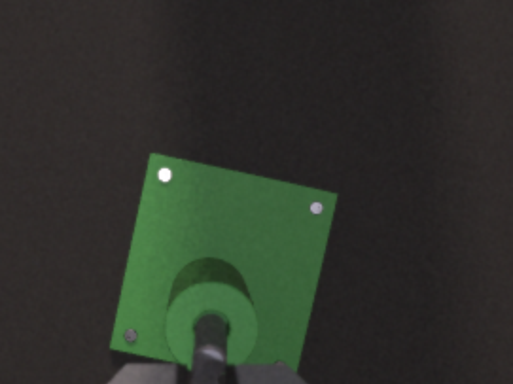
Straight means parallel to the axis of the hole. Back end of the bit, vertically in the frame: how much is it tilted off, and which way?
3°, down
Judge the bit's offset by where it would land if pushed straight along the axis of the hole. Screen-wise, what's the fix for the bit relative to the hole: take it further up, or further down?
Take it further down on the screen.
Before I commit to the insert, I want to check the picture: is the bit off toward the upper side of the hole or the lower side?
It's off toward the upper side in the picture.
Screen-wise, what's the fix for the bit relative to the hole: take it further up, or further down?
Take it further down on the screen.
